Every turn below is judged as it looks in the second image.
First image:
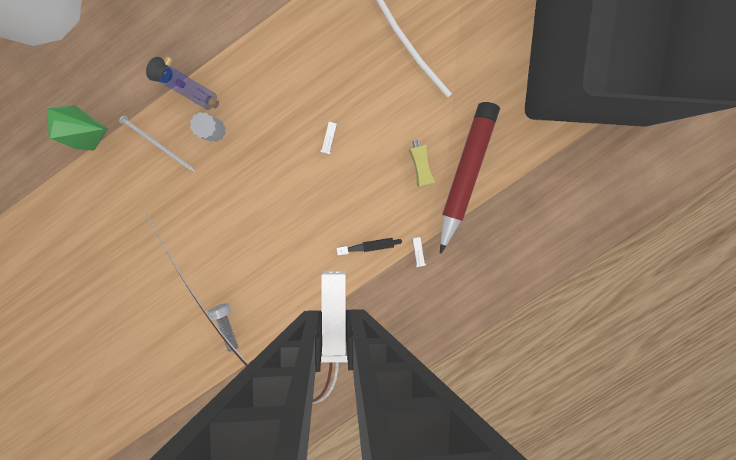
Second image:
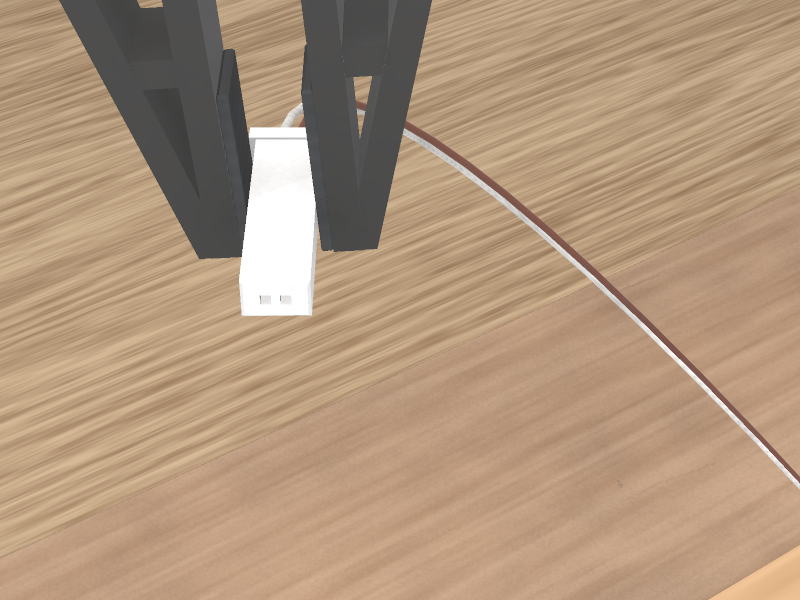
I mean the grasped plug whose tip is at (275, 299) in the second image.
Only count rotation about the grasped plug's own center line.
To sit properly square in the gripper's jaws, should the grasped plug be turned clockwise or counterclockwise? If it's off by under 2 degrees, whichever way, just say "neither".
counterclockwise

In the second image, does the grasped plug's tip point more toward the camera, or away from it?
toward
